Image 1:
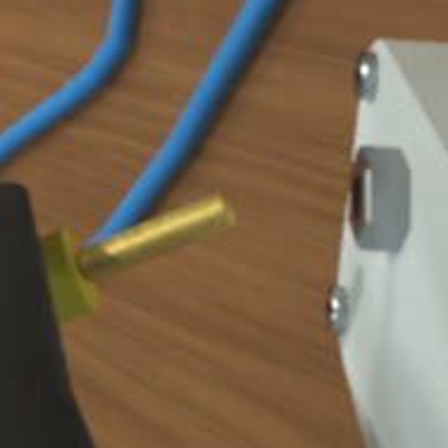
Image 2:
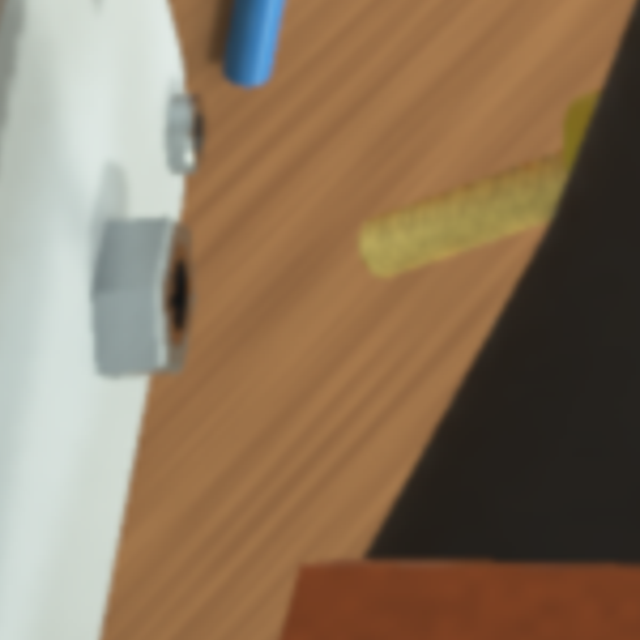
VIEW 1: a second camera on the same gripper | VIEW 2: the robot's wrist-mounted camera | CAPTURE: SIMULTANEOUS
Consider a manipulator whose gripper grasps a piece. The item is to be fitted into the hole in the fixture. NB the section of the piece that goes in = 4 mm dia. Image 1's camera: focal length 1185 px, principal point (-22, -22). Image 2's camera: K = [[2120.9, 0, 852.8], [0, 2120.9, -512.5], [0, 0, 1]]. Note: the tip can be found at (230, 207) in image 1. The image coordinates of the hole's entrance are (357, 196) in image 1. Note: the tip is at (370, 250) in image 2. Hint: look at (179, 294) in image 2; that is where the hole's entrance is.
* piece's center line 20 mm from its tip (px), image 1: (64, 274)
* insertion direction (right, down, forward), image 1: [0.99, 0.05, -0.11]
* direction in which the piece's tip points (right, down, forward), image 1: [0.89, -0.41, -0.18]
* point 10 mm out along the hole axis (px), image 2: (329, 283)
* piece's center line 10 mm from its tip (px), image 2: (497, 205)
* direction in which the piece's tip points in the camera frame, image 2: [-0.89, 0.38, 0.24]
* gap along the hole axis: 13.0 mm
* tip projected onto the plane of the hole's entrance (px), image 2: (173, 265)
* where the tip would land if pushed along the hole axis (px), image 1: (353, 216)
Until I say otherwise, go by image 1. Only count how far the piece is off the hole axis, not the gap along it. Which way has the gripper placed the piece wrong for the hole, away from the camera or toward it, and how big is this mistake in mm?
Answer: Away from the camera, 1.6 mm.
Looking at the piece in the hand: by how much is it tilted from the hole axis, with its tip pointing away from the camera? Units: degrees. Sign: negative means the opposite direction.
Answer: -10
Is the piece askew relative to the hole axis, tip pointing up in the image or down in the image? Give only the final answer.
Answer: up
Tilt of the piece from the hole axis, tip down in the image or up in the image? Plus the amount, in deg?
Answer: up, 26°
